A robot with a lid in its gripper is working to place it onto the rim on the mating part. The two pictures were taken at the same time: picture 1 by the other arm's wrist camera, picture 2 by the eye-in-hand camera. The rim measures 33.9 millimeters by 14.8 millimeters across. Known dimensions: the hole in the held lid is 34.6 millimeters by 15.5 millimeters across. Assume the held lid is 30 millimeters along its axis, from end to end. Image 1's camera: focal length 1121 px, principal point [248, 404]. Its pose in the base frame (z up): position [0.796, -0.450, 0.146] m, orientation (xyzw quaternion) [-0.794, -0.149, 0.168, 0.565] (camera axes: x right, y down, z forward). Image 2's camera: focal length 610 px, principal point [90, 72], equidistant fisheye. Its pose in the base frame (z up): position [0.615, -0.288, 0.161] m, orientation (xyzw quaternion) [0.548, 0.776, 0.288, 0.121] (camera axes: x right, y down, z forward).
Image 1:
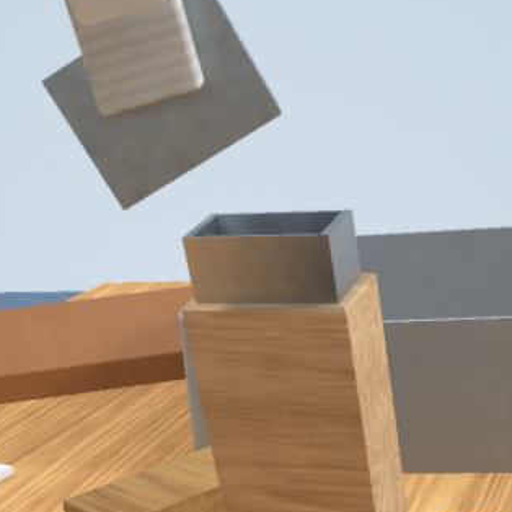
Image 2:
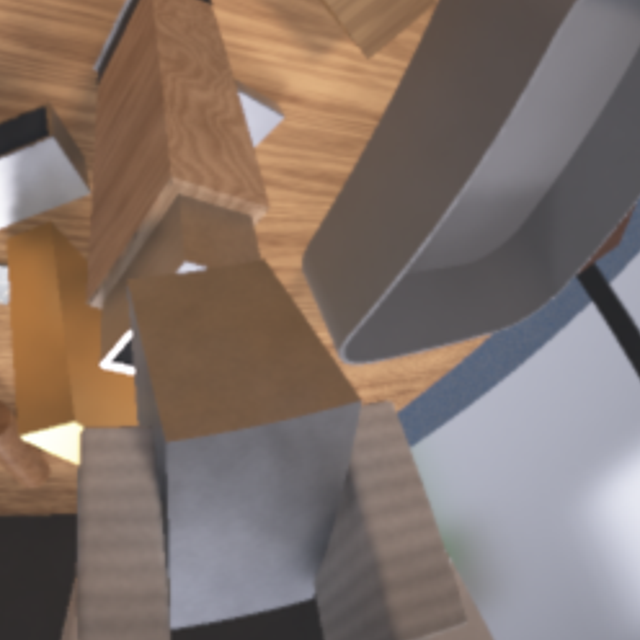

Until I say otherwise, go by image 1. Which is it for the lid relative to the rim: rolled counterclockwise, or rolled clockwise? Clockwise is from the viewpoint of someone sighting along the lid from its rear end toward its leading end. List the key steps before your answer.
Across its leading end, its midline runs from [128, 203] to [281, 110]
Matched to the rim, that would run from [140, 192] to [273, 119]
So it's rolled about 27° counterclockwise
Answer: Counterclockwise
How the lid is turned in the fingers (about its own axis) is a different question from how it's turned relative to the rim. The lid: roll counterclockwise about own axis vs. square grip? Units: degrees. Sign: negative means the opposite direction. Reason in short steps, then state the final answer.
Across its leading end, its midline runs from [128, 203] to [281, 110]
Square in the fingers, that would run from [130, 202] to [280, 110]
So it's rolled about 5° counterclockwise
Answer: 5
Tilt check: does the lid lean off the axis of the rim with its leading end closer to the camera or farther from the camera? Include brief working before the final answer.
If it were straight, the lid would be seen about 76° from end-on
It's seen about 85° from end-on
Its rear end leans 85 - 76 = 9° farther from the camera, so its leading end points closer to the camera
Answer: Closer
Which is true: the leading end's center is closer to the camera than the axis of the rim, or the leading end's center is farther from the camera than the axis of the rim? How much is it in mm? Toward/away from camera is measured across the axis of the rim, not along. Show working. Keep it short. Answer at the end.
Image 1: leading end at [203, 157], rim at [266, 223]
Image 2: leading end at [198, 378], rim at [176, 329]
Let g be the gap along the axis, d the offset away from image 1's camera, and s the offset to the right in image 1
s ≈ -10.4 mm
In image 1 it looks 15.8 mm out along the axis: 0.95 g + 0.31 d + 0.01 s = 15.8
In image 2 it looks 2.6 mm across the axis (right is positive): 1.0 d - 0.04 s = 2.6
Solving: g = 16.0 mm, d = 2.2 mm
Answer: 2.2 mm farther
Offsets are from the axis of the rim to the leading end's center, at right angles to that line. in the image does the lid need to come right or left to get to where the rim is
right
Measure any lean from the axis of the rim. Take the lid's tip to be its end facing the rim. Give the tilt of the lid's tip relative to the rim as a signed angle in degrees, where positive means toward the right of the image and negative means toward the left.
+21°
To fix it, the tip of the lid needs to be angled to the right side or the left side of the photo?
It needs to be angled to the left side.
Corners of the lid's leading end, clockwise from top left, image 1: [133, 196], [280, 106], [282, 114], [124, 211]
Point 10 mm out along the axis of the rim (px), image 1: [258, 178]
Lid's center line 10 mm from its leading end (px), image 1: [178, 115]
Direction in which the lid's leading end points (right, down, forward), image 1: [0.52, 0.81, 0.29]
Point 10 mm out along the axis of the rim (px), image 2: [180, 379]
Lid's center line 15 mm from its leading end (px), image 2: [223, 449]
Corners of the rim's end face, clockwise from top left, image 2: [185, 262], [266, 282], [169, 380], [99, 366]
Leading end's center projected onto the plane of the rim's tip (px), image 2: [190, 293]
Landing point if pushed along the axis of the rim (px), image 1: [218, 229]
